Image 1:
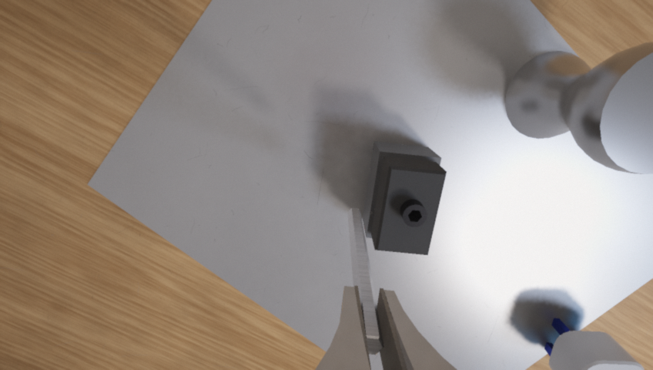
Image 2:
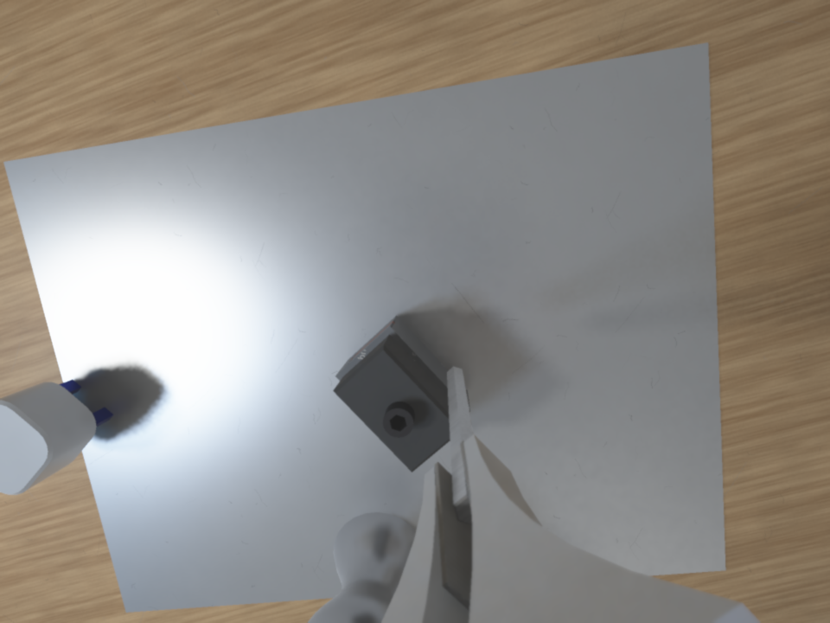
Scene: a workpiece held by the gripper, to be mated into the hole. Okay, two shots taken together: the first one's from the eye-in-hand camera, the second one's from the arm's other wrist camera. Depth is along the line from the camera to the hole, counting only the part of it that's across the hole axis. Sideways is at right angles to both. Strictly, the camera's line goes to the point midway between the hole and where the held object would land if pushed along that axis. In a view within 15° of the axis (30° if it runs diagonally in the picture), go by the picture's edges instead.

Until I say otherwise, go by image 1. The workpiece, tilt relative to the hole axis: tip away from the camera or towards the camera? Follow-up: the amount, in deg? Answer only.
1° away
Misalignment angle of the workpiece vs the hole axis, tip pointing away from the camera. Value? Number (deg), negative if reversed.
+1
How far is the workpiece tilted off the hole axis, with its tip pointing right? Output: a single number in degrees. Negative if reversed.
0
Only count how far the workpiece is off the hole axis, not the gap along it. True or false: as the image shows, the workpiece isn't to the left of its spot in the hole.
False
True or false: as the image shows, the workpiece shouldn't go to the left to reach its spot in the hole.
True
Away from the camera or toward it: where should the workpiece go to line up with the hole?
Away from it
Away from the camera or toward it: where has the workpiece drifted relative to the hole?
Toward it
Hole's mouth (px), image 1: (415, 216)
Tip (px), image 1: (354, 213)
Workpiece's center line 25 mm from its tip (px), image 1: (357, 237)
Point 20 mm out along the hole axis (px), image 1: (425, 234)
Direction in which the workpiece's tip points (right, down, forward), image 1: [0.03, -0.31, 0.95]
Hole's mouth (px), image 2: (398, 423)
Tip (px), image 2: (455, 374)
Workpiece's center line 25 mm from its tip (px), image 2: (458, 398)
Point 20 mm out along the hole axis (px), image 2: (392, 447)
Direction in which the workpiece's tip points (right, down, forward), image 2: [0.05, -0.17, 0.98]
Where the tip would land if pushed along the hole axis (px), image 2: (455, 372)
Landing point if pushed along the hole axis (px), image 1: (353, 210)
